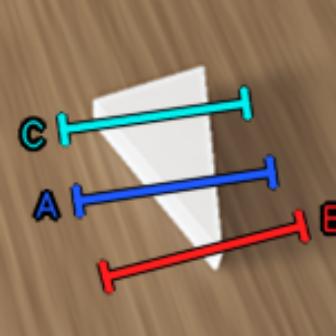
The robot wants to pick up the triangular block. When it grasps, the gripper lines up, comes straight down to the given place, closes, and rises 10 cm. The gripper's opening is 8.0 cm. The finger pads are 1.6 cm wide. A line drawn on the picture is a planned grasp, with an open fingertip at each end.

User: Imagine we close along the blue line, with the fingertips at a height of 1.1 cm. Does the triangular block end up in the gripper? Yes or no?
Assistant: Yes
